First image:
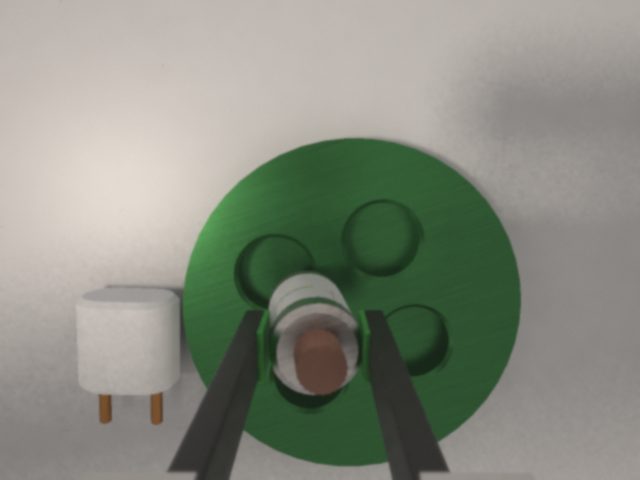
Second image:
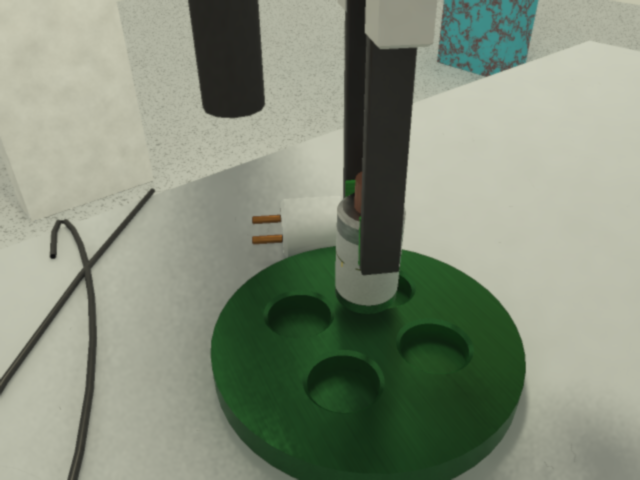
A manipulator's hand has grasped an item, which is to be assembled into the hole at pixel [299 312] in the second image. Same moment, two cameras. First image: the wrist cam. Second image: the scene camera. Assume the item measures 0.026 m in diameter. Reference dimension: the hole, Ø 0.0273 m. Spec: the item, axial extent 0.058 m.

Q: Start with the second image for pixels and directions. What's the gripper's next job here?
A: Swing the item's rear end 4° away from the viewer, pivoting on its leading end. Shift the item 0.0282 m to the left and 0.0061 m toward the viewer. Then guide it straight in.
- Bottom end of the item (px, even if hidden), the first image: [305, 305]
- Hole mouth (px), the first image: [310, 376]
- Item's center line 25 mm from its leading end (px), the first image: [311, 327]
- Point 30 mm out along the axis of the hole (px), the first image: [311, 414]
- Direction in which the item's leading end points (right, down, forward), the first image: [-0.10, -0.15, 0.98]
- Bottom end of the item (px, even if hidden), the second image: [365, 295]
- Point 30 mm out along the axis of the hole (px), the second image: [296, 256]
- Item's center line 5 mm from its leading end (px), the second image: [365, 286]
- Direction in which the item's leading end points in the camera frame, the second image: [0.00, 0.78, 0.63]
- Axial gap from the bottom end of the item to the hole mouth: 0.0050 m
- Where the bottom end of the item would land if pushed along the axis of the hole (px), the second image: [364, 303]
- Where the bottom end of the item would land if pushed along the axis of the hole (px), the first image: [305, 301]
